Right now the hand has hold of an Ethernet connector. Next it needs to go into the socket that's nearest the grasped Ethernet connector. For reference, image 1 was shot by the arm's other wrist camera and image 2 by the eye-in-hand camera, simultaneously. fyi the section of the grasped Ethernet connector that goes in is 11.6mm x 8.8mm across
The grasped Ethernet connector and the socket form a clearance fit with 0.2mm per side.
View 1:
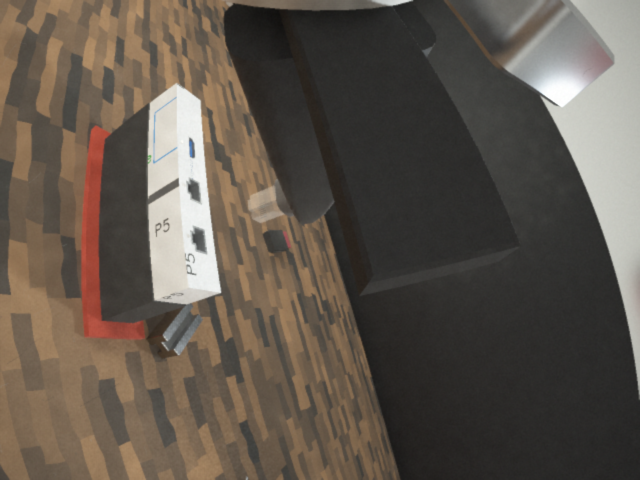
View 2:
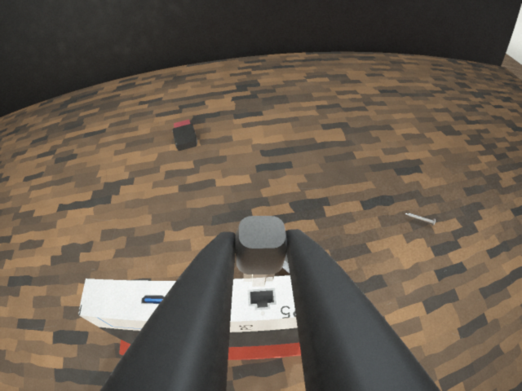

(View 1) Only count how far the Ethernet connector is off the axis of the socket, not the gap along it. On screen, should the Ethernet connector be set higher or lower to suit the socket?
lower
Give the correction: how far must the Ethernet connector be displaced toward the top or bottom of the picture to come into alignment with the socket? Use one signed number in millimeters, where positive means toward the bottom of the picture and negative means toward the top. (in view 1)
+2.4 mm
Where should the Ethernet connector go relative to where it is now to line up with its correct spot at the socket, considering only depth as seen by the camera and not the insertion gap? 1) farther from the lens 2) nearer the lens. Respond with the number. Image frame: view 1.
1
